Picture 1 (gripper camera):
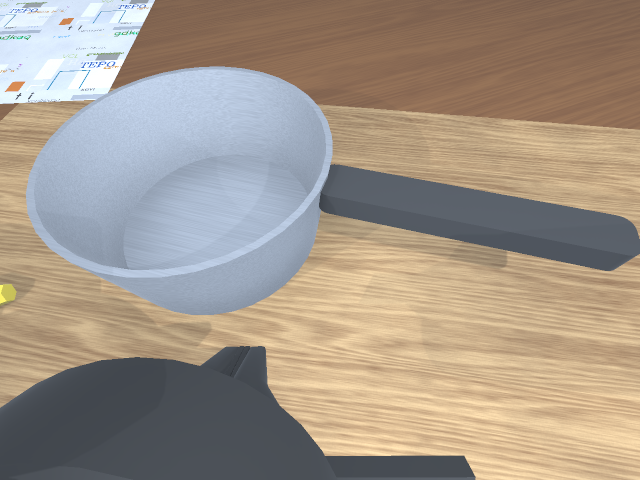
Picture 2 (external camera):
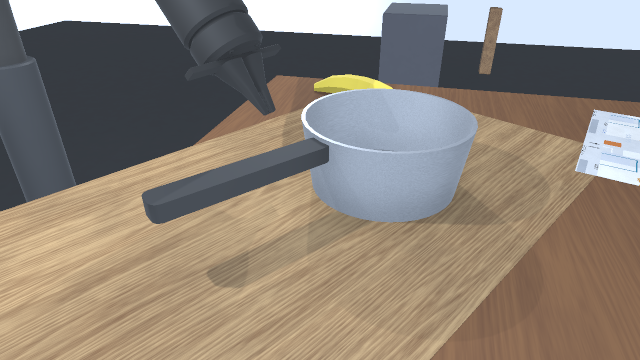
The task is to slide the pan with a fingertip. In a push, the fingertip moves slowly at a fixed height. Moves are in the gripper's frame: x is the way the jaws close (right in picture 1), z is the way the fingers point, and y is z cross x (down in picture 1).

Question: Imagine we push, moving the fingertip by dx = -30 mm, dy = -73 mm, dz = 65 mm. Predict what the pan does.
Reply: It slides along with almost no turn.

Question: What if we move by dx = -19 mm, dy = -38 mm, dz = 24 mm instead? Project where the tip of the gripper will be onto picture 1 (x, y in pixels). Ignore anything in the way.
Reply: (211, 240)

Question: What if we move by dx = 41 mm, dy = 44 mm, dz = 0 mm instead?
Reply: (354, 454)

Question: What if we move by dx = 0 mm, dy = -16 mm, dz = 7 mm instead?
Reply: (247, 303)

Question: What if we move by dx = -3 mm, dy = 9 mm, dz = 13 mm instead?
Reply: (247, 354)

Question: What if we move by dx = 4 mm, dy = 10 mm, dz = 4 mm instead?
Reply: (258, 368)

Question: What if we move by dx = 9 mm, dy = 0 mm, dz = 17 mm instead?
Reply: (275, 331)

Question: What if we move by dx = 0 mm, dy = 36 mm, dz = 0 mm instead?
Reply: (249, 435)

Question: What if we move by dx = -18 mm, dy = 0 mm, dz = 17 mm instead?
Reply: (213, 331)
